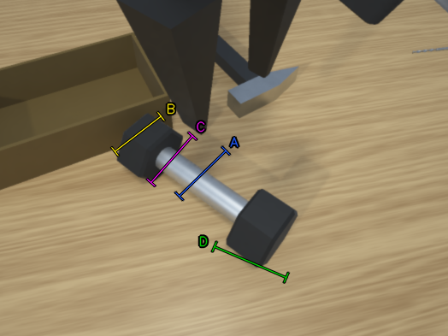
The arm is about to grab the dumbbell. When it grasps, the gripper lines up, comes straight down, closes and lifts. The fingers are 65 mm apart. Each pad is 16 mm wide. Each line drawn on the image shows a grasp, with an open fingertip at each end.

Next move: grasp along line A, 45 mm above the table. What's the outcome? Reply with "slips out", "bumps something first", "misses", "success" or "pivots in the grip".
misses
